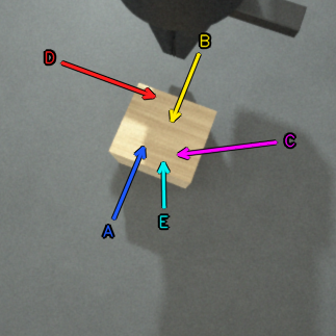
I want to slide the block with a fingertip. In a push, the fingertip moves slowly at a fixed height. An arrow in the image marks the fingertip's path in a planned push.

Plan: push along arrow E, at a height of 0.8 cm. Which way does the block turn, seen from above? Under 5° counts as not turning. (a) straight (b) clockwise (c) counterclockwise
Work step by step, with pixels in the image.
The push goes from [164, 207] to [163, 163].
In the image, it goes mostly up.
The center of mass is at [163, 138].
The push's line passes through the center of mass.
Pushing up, through the center of mass, slides it with almost no turn.
Answer: a
